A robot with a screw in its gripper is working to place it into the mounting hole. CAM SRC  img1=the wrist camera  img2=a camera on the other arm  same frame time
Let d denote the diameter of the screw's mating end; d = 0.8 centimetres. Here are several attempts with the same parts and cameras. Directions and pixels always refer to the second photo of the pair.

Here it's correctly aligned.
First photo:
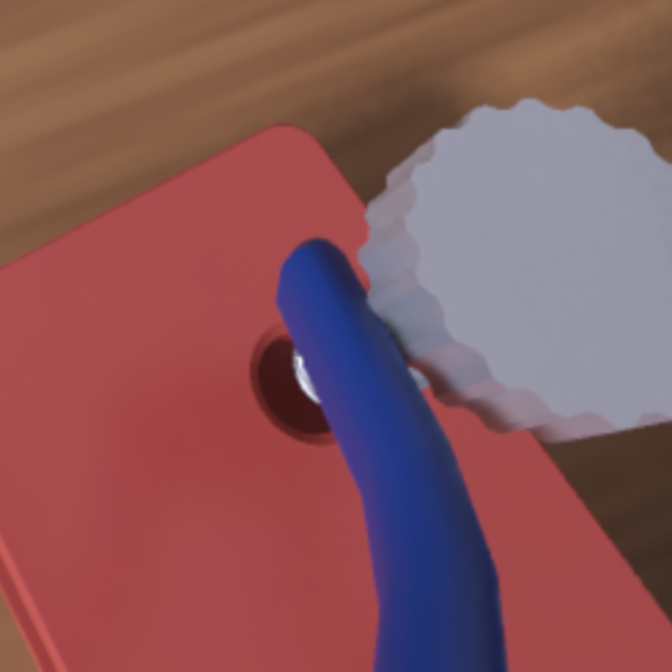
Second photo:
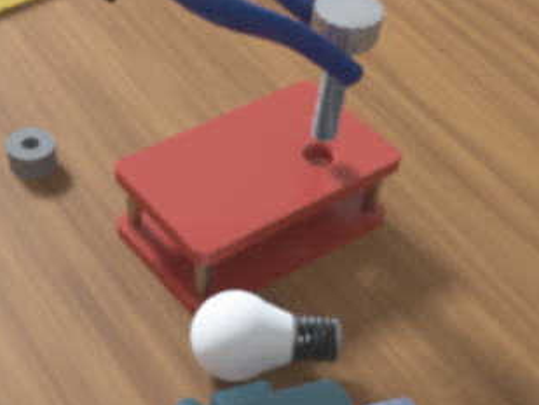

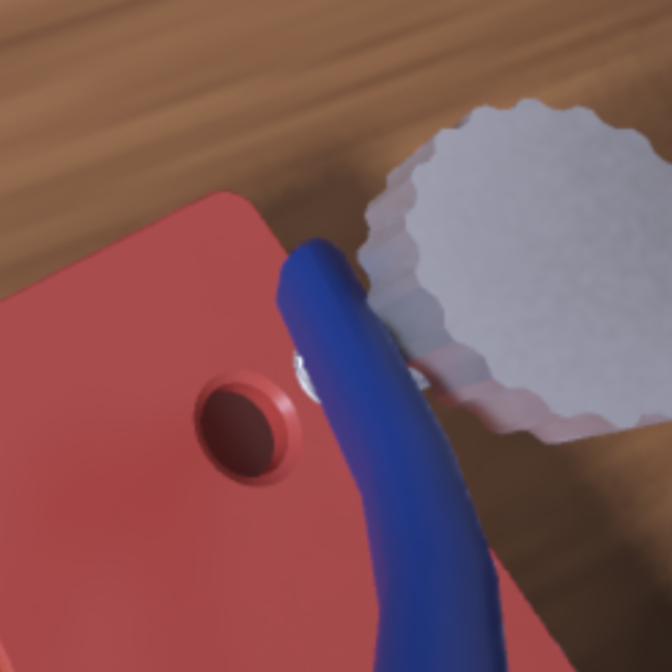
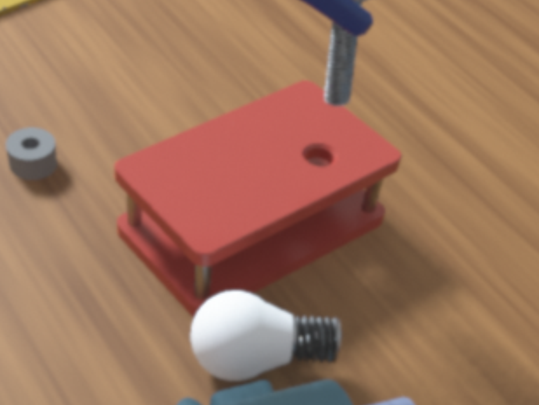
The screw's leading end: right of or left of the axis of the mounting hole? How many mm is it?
right, 1.9 mm
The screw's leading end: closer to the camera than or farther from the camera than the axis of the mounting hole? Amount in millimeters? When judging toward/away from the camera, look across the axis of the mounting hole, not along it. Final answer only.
closer, 0.5 mm
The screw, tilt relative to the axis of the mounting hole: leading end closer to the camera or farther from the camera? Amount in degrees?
closer, 4°
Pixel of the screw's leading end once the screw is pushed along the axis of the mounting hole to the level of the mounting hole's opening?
(325,156)

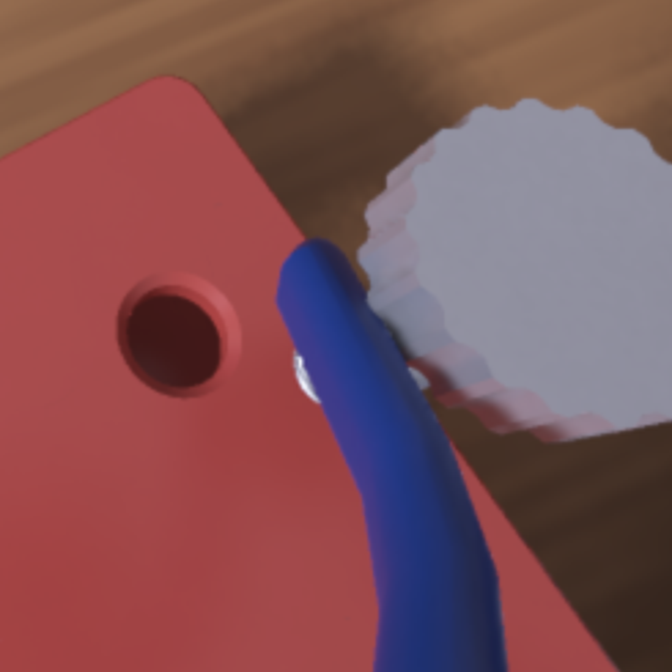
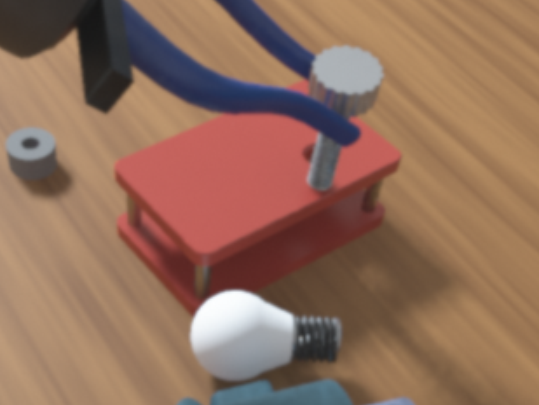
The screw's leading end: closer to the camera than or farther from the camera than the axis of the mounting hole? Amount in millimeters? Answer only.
closer, 13.9 mm
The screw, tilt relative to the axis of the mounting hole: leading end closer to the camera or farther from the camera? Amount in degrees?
farther, 5°
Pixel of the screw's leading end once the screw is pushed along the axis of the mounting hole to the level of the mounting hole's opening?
(319,183)

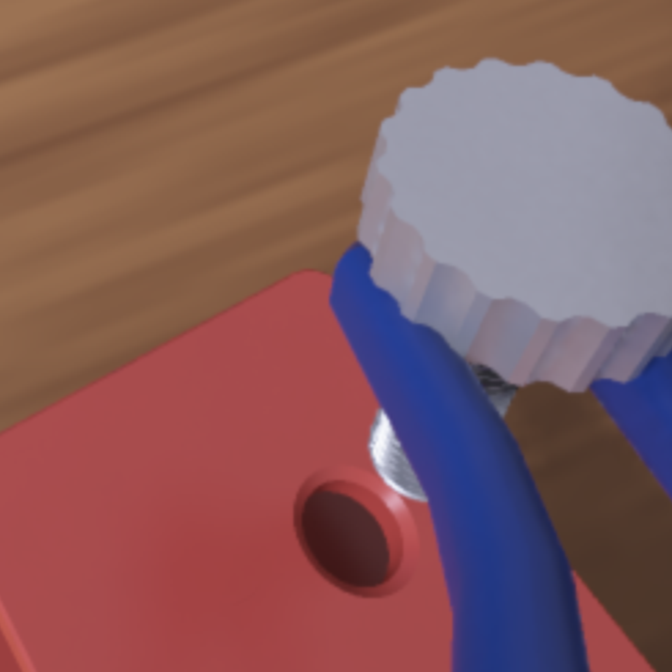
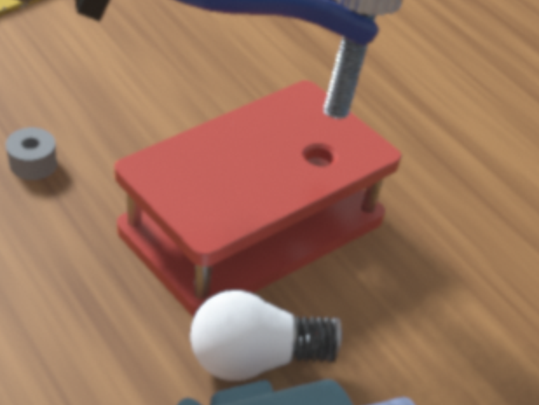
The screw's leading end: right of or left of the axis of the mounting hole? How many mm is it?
right, 2.3 mm
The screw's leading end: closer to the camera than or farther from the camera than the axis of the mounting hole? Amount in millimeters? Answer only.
closer, 0.1 mm
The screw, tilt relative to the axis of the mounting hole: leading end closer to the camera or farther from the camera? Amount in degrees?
closer, 9°
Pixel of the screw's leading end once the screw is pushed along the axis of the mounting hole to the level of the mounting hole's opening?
(327,155)

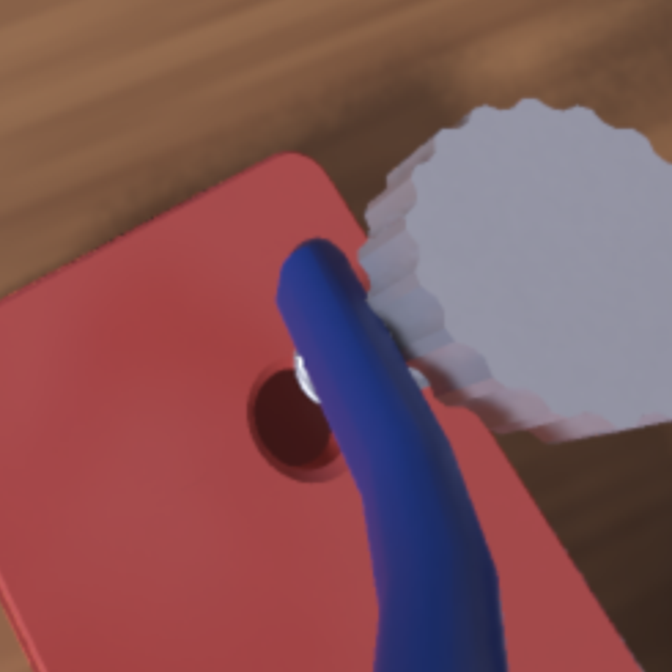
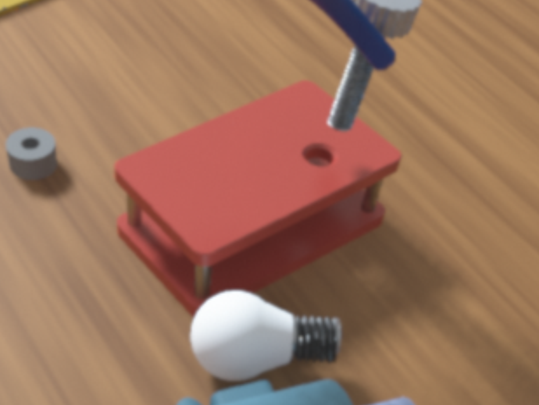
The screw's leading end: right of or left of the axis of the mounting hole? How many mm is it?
right, 4.2 mm
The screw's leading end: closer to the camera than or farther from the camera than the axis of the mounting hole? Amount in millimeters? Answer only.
farther, 2.2 mm
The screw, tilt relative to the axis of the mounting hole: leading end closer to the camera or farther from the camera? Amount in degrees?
closer, 6°
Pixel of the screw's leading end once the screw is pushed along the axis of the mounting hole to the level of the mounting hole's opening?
(333,152)

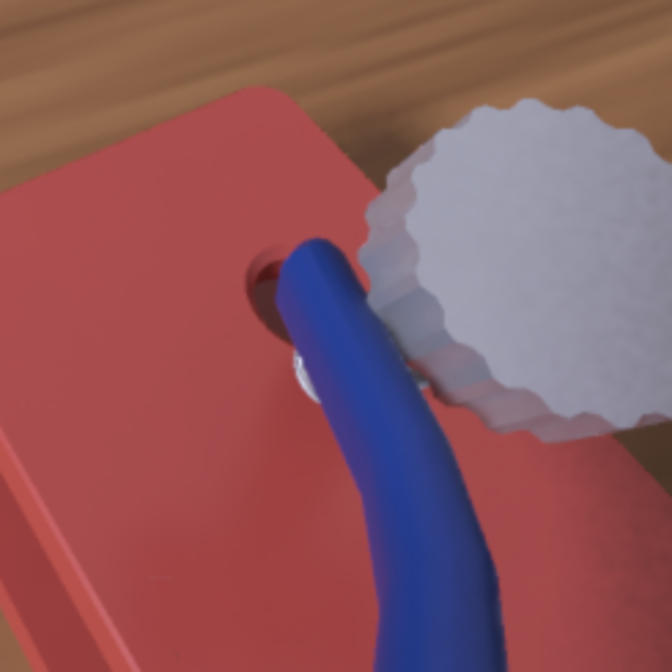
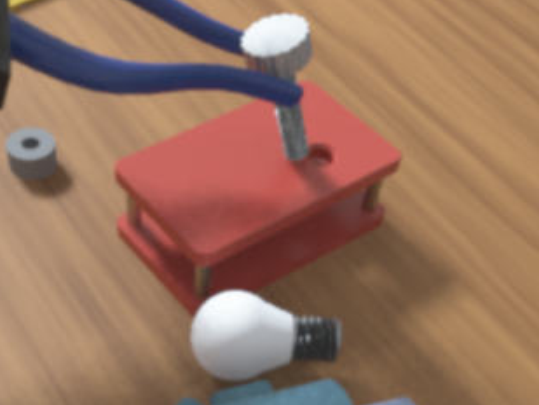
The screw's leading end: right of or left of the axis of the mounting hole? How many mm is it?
left, 7.3 mm
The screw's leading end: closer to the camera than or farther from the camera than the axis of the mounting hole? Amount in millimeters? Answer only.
closer, 2.9 mm
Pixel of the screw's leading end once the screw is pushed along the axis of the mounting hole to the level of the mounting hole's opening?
(296,156)
